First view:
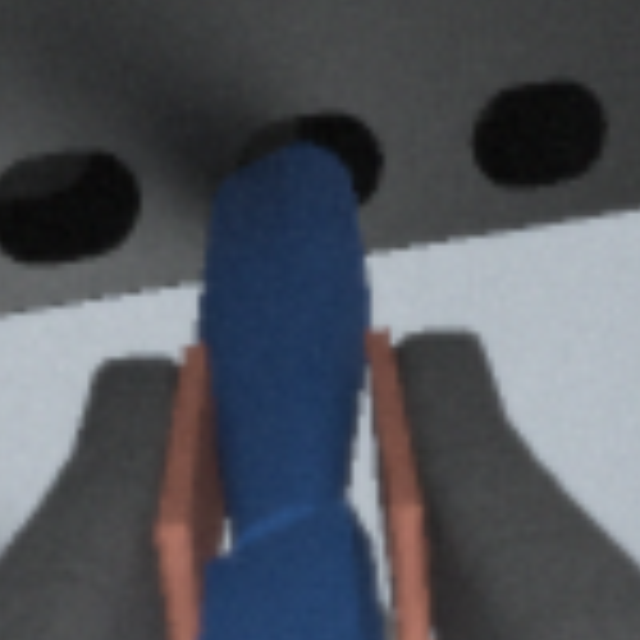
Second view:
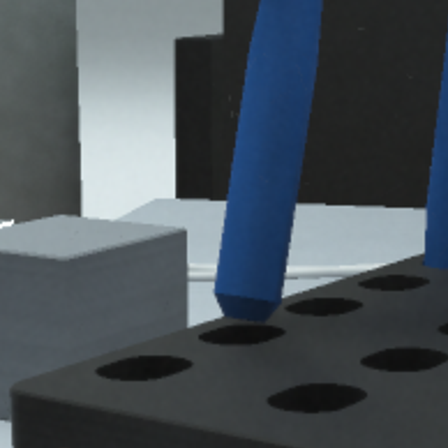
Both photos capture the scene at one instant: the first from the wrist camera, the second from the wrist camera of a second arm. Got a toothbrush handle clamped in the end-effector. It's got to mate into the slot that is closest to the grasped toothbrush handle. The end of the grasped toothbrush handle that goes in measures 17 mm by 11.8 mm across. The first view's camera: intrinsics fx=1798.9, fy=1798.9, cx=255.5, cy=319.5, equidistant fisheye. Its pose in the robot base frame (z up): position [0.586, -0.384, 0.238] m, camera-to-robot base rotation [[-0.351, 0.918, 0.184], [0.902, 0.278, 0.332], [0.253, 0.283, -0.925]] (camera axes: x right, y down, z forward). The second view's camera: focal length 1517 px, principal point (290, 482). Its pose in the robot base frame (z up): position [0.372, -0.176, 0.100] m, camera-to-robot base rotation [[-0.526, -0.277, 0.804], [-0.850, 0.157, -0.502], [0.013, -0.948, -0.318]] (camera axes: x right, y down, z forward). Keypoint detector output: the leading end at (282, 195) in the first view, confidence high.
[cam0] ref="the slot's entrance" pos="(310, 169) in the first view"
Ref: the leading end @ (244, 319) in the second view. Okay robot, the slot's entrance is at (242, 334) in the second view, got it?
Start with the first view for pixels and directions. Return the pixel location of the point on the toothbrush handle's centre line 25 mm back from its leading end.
(283, 255)
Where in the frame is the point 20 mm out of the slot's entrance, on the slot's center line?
(361, 207)
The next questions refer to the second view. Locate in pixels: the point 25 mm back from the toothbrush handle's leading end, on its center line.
(264, 184)
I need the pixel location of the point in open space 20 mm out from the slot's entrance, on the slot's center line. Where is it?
(242, 224)
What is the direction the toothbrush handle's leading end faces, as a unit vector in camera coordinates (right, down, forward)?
[-0.15, 0.98, 0.09]
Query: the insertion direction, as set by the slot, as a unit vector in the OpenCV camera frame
[-0.01, 0.95, 0.32]
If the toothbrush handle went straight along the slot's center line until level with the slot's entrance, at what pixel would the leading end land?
(244, 328)
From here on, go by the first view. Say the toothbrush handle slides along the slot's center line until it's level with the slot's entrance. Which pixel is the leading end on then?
(278, 192)
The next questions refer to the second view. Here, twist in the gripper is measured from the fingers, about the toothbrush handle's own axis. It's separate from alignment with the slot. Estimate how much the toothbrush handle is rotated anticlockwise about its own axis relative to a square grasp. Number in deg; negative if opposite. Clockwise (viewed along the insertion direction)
22
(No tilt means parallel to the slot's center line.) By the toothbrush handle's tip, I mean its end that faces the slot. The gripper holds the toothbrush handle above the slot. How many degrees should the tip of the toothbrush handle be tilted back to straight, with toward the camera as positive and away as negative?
-13°
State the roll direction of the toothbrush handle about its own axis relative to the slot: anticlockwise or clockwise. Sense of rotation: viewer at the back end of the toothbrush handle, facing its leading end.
anticlockwise
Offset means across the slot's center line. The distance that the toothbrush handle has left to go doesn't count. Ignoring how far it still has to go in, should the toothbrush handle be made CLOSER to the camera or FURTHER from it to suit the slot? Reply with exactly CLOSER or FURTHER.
CLOSER
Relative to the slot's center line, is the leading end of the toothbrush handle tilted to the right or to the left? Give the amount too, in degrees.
8 degrees left
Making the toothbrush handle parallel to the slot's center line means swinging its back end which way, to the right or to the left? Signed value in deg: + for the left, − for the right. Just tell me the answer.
8
